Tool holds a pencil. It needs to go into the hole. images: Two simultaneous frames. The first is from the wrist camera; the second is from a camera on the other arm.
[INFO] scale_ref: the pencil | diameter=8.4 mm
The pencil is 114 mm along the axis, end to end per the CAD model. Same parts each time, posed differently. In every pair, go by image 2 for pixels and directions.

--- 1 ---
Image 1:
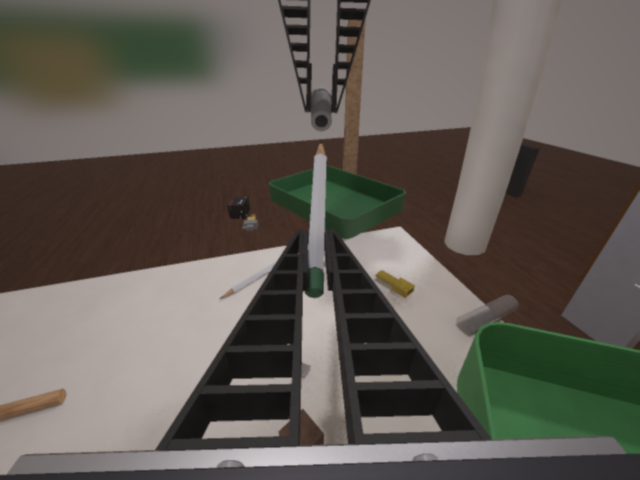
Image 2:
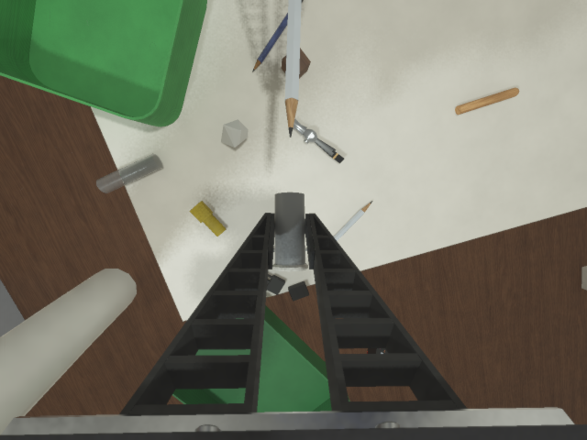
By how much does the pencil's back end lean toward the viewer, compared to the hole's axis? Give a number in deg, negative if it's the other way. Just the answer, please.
-2
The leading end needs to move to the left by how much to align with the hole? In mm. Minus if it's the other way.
0.6
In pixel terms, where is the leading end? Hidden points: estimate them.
(290, 137)
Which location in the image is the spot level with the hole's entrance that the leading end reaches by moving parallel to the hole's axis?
(290, 194)
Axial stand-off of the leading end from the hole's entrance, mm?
30.7 mm

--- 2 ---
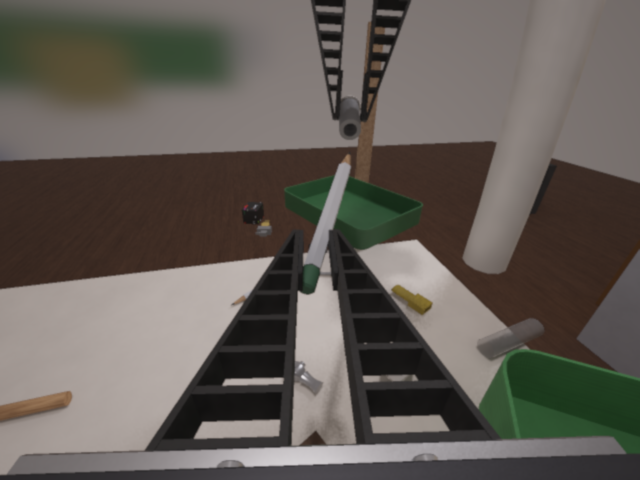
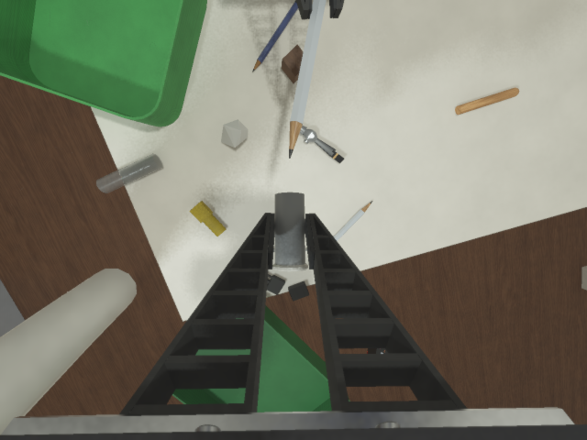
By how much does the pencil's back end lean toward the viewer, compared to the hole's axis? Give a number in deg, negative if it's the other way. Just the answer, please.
0
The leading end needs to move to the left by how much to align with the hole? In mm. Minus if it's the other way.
0.1
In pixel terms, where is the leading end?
(289, 158)
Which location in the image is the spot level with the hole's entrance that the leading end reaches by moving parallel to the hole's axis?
(289, 196)
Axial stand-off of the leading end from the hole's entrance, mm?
21.4 mm

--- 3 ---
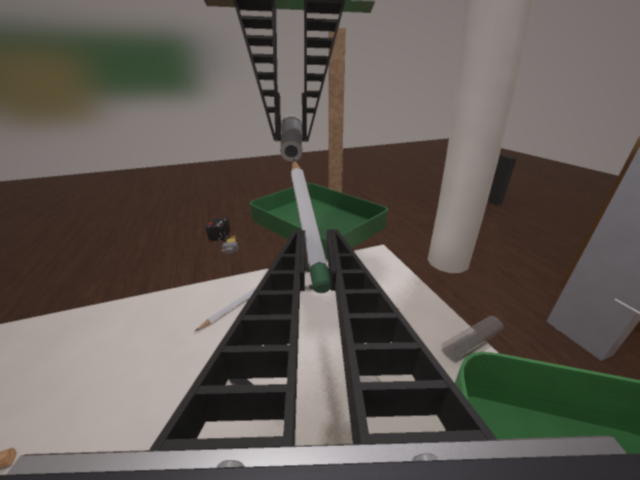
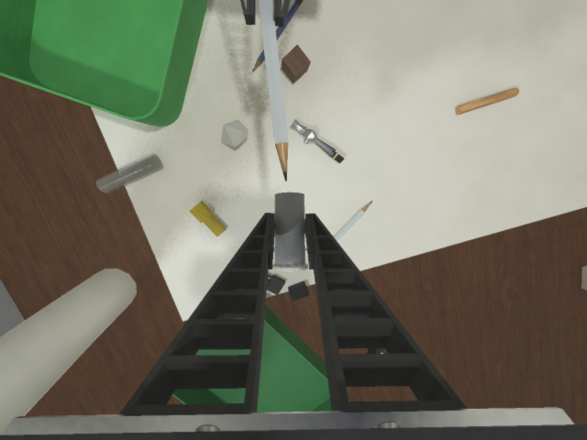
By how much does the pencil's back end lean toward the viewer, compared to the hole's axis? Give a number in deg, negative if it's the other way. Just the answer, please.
5
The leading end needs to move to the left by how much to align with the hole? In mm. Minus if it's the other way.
-1.9
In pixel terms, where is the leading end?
(286, 181)
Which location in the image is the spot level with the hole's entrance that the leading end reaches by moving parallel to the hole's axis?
(286, 195)
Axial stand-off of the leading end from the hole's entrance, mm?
7.6 mm

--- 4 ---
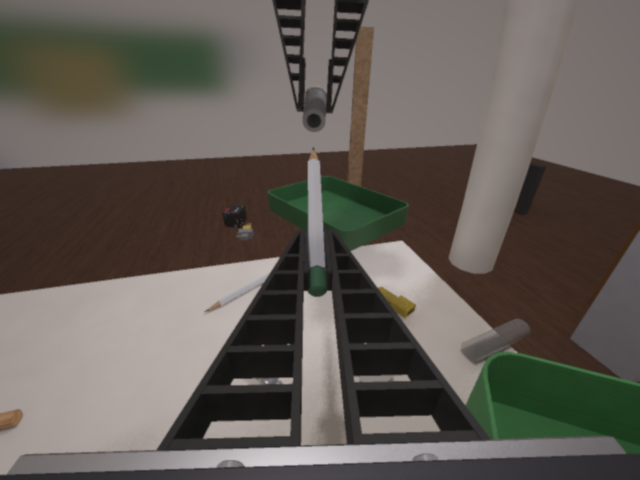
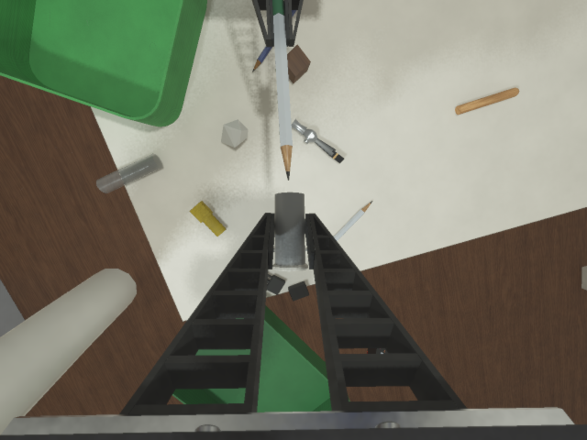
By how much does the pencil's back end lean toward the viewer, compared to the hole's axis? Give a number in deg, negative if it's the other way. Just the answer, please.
-1
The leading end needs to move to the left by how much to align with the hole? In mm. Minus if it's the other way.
-0.6
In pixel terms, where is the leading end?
(288, 180)
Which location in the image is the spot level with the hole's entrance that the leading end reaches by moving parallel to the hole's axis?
(288, 198)
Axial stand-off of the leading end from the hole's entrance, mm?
10.8 mm
